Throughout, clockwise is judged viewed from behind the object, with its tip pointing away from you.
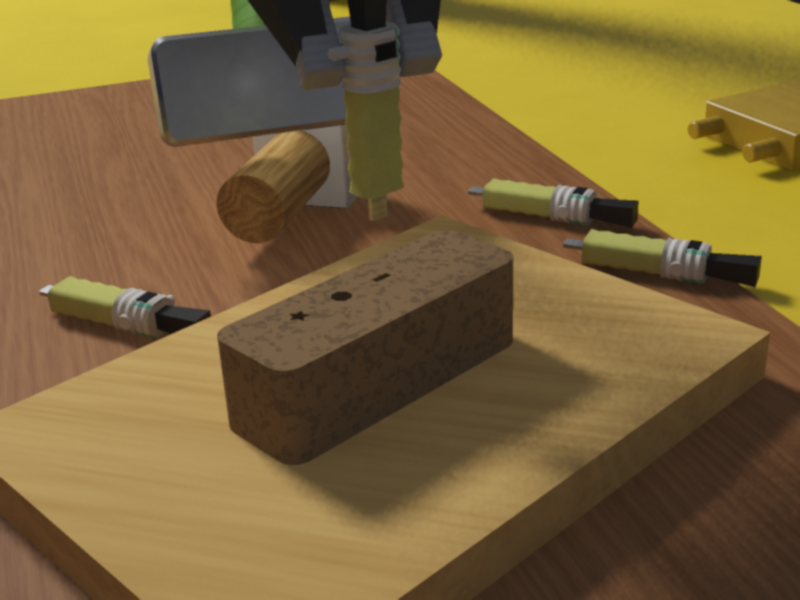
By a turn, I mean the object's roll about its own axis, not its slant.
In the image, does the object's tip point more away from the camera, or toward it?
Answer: away
